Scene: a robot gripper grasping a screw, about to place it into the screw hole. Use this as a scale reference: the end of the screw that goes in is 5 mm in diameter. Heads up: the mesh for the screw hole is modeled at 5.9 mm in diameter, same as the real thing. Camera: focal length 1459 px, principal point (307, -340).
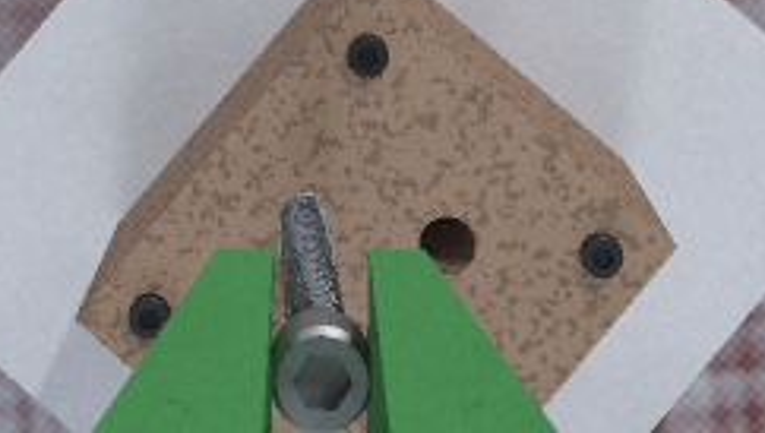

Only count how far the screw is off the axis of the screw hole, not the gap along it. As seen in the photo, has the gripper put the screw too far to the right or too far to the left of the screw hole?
It has put it too far to the left.

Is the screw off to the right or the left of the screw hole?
It's off to the left.

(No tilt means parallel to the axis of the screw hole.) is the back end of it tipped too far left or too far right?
right

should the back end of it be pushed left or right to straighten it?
left

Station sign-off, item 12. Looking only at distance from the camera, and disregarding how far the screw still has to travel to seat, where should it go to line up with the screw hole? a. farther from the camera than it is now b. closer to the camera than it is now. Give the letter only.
a

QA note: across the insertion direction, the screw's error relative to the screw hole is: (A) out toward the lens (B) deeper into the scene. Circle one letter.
A
